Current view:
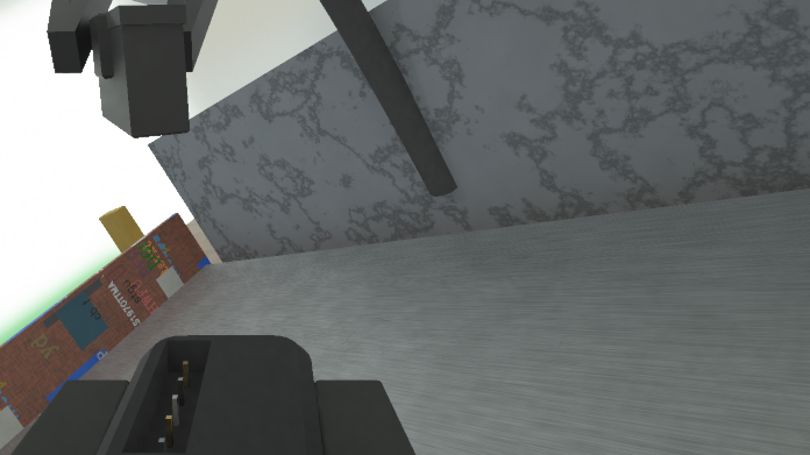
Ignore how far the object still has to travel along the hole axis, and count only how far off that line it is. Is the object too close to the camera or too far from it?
Too far

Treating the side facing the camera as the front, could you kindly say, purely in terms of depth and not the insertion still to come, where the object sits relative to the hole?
Behind it

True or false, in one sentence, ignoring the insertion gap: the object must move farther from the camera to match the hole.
False, it must not move farther from the camera.

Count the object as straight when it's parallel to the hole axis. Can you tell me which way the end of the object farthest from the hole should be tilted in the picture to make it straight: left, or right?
Right

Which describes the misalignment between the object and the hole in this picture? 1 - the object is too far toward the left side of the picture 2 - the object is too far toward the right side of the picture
1

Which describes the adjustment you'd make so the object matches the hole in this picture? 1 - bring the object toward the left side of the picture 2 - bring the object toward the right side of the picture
2

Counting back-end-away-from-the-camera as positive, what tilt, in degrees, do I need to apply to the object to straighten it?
2 degrees
